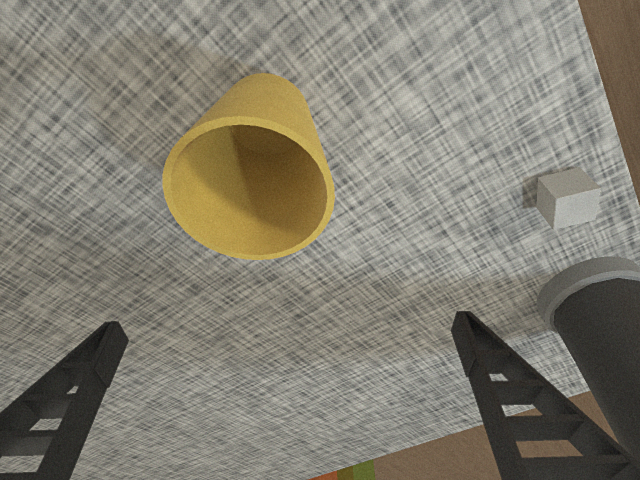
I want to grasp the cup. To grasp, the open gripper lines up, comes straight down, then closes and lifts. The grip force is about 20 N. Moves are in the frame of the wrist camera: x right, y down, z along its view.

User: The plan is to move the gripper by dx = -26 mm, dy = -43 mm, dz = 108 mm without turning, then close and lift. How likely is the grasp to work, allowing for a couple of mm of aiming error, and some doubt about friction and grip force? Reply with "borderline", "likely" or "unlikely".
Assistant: unlikely

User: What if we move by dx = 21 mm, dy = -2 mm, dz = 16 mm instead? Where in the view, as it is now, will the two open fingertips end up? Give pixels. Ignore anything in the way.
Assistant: (212, 312) and (500, 304)

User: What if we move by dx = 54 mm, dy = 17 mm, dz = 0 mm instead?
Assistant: (308, 388) and (637, 378)

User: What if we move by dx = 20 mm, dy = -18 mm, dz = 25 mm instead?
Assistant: (214, 264) and (485, 256)

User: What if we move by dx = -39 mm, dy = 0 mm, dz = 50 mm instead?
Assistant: (89, 303) and (319, 296)
